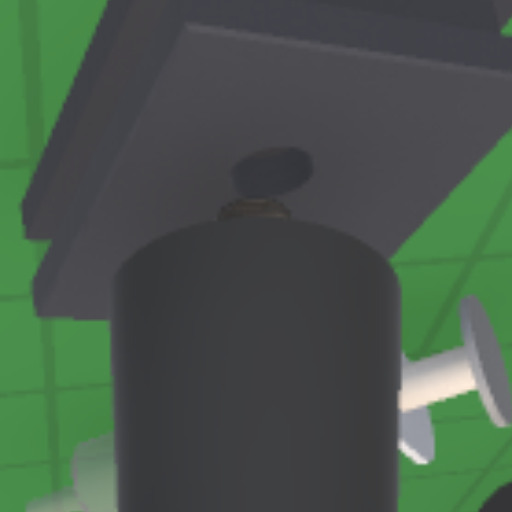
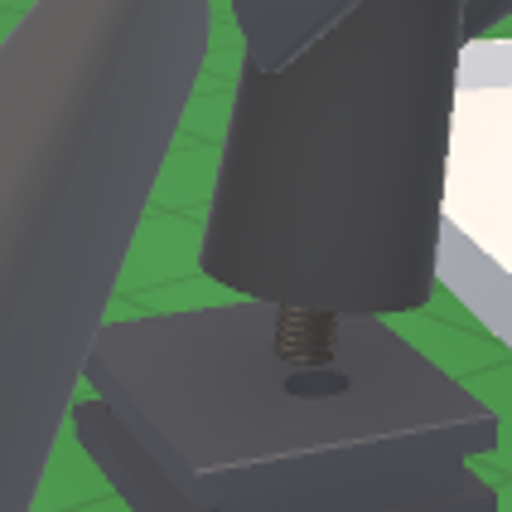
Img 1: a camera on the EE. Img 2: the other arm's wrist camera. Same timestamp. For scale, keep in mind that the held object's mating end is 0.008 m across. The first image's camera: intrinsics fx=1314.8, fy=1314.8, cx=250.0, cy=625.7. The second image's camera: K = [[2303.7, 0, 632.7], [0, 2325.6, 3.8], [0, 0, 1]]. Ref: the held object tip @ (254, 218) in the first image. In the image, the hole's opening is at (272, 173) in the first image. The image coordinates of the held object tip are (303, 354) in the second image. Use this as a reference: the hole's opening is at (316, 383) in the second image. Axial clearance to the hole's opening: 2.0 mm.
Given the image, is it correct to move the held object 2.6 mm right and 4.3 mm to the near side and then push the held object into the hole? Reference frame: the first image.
Not yet. Swing the held object's rear end 8° right and 6° to the far side, pivoting on its tip. Then make that move, and guide it straight in.
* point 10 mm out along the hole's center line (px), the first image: (289, 263)
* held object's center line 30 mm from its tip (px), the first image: (257, 487)
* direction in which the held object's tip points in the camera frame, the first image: [-0.01, -0.95, 0.32]
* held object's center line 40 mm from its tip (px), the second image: (355, 39)
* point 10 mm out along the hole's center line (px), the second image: (316, 305)
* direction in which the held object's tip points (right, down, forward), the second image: [-0.18, 0.97, 0.15]
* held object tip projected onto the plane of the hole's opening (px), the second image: (303, 369)
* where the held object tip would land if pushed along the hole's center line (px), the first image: (251, 201)

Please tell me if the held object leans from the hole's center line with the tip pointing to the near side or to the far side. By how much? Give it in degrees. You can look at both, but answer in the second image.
near side, 3°

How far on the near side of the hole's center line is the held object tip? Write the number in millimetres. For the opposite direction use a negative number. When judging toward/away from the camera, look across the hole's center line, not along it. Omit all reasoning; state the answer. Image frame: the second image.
-4.7

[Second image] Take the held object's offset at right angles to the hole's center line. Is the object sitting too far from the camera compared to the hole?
Yes

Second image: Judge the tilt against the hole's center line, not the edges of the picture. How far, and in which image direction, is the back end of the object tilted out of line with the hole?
10° to the right
